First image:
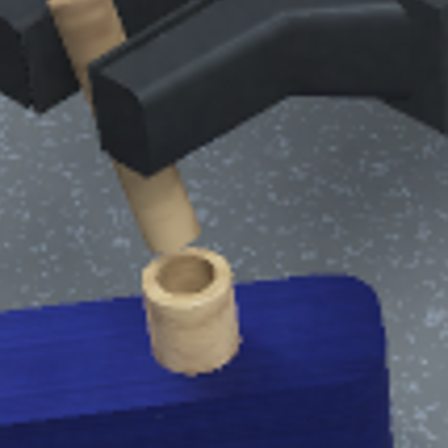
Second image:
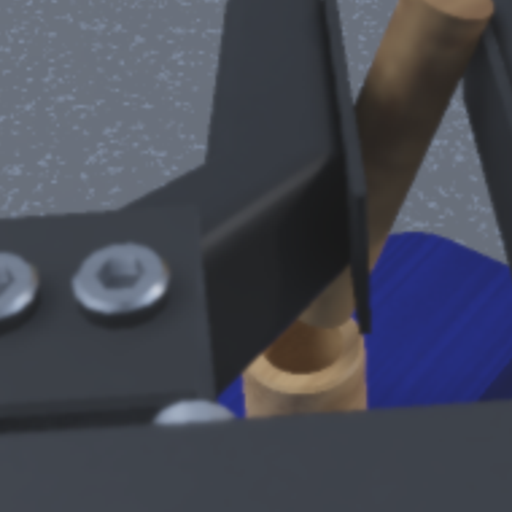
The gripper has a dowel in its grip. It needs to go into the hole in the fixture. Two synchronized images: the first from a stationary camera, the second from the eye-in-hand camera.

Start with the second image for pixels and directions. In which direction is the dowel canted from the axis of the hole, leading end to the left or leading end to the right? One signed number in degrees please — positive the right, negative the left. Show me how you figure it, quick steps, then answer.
Leading end at [315, 297]
30 mm back along its center line: [429, 41]
If it were straight, that would be at [299, 26]
The difference has a component of 129.2 px to the right
At about 11.9 px/mm, that's 129.2 / 11.9 = 10.9 mm
Its top leans asin(10.9 / 30) = 21° that way, so its leading end points to the left
Answer: -21
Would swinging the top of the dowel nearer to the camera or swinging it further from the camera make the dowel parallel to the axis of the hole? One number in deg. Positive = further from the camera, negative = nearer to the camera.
1
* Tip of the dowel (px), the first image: [174, 238]
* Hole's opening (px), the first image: [186, 275]
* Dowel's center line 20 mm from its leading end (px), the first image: [119, 101]
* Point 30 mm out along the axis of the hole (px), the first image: [159, 92]
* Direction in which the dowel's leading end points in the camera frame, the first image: [0.27, 0.86, 0.44]
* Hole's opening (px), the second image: [302, 343]
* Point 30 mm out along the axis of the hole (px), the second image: [285, 81]
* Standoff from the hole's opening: 5.6 mm
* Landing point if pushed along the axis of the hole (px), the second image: [317, 342]
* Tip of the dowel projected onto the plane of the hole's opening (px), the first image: [178, 270]
